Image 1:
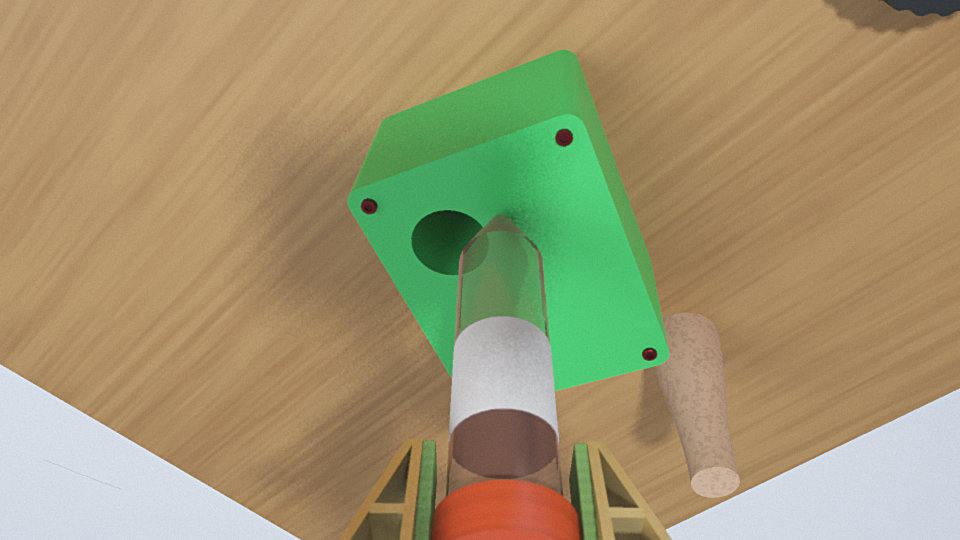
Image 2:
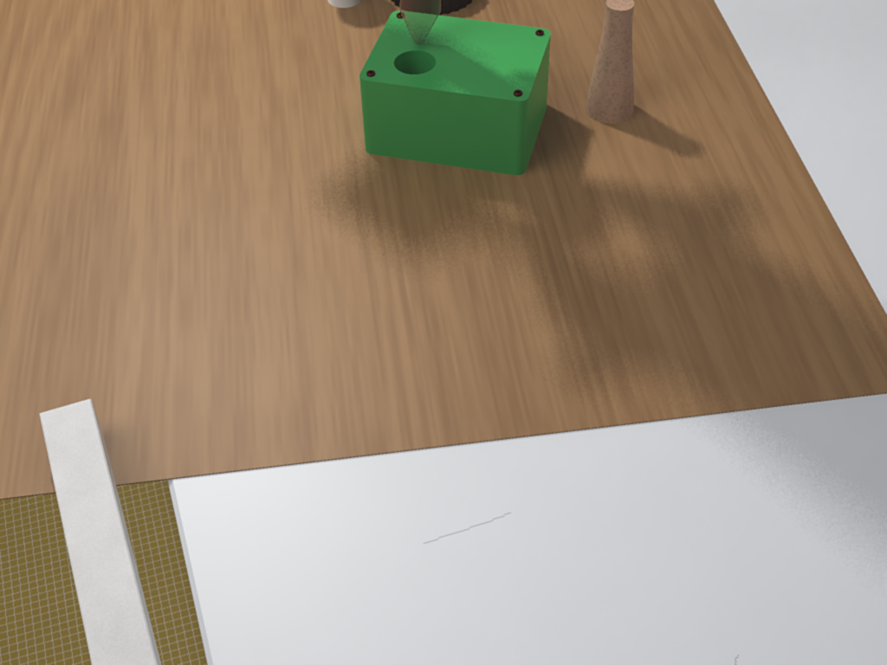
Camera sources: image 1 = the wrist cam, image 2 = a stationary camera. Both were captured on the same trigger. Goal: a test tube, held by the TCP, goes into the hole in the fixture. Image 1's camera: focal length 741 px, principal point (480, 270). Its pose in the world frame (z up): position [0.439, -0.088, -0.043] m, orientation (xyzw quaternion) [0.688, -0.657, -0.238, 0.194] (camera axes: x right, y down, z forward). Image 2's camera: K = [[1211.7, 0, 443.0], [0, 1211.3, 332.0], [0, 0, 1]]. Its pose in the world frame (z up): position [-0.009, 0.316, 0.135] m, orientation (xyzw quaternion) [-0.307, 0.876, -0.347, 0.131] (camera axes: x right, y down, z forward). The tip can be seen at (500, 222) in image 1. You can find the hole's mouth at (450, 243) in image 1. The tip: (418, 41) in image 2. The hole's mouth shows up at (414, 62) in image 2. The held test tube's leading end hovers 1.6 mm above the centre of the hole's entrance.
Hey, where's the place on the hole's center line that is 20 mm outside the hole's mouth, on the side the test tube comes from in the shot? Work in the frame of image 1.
(441, 288)
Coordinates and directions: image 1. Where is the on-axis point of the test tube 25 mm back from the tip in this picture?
(501, 283)
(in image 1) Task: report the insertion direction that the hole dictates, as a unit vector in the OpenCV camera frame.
[0.07, -0.58, 0.81]
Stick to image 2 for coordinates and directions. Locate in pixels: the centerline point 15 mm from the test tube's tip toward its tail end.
(419, 15)
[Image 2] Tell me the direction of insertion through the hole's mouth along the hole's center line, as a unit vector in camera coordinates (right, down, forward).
[0.02, 0.69, 0.72]
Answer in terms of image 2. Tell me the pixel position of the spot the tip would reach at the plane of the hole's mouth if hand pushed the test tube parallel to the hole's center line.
(418, 44)
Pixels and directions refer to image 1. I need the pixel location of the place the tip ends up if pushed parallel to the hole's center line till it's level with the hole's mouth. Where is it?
(500, 219)
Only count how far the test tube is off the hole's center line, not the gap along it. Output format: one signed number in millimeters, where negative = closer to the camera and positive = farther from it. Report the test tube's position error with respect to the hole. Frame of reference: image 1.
-10.0
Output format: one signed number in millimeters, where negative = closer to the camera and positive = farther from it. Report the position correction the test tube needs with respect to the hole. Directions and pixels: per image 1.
10.0
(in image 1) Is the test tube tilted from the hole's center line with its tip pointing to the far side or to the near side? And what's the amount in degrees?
2 deg to the near side
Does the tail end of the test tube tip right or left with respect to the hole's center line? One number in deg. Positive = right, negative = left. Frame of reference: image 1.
4
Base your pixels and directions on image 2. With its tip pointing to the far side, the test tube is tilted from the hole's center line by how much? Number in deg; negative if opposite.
-1
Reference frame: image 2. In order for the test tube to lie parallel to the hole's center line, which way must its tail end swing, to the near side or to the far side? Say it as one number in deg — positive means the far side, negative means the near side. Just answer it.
-1
